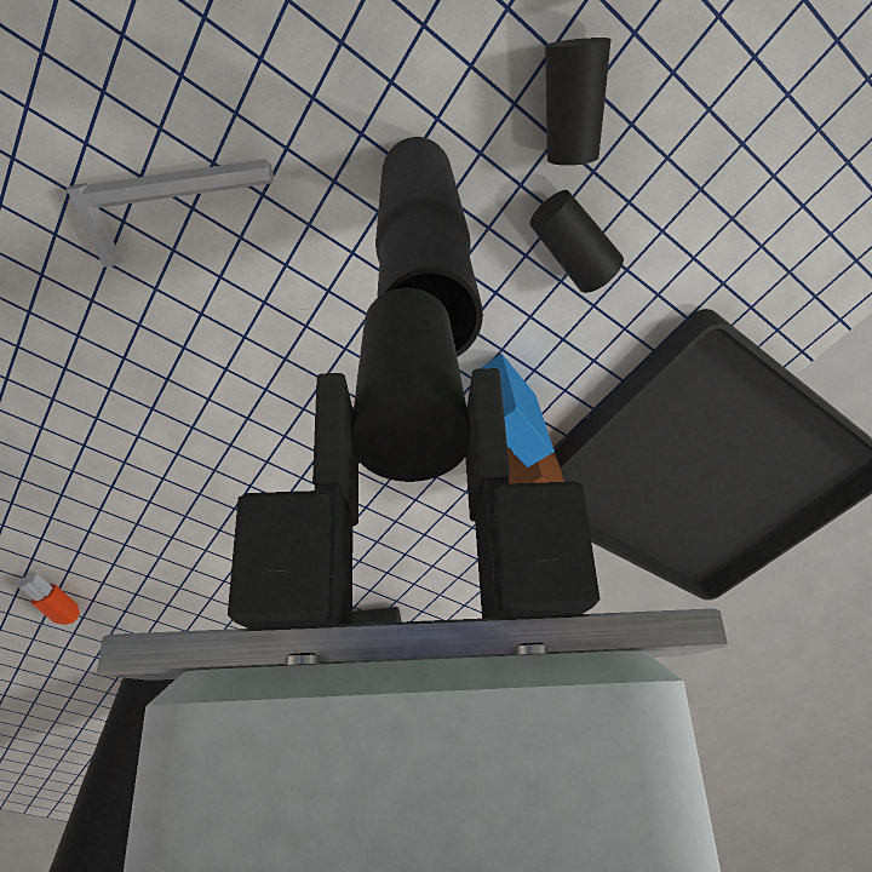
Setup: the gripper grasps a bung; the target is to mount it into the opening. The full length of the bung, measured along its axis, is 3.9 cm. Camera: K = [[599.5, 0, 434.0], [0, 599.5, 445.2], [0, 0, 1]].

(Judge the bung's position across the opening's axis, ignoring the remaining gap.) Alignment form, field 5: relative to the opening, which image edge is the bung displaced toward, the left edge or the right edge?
Left edge
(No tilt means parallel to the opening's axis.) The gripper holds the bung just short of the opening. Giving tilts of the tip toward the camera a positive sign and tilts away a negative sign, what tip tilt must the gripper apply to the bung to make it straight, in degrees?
-7.3°
